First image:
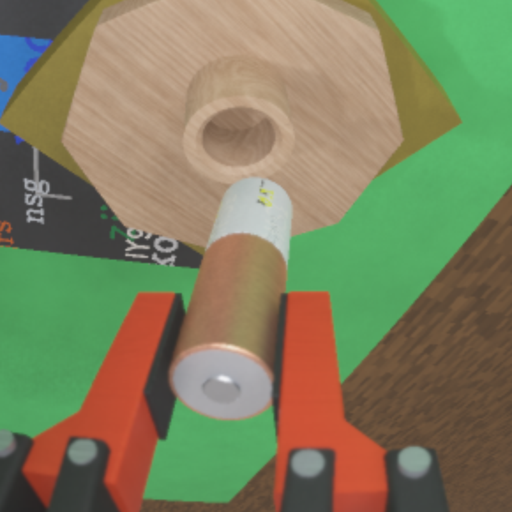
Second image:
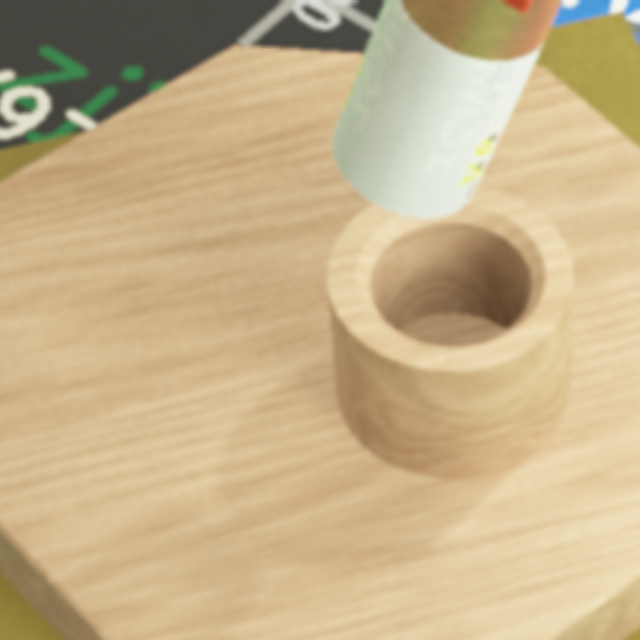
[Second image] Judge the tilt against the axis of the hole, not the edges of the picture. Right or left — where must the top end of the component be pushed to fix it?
It must be pushed to the left.
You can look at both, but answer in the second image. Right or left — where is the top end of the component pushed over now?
It is pushed over to the right.
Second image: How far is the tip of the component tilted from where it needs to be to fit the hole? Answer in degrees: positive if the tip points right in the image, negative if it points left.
-18.7°
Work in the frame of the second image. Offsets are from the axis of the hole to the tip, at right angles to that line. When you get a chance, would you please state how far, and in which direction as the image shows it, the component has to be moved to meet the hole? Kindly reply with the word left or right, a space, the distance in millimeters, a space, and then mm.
right 6.1 mm
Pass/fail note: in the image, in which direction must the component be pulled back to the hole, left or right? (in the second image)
Right
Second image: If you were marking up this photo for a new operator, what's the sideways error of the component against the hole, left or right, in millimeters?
Left, 6.1 mm
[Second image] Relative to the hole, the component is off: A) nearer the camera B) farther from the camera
A
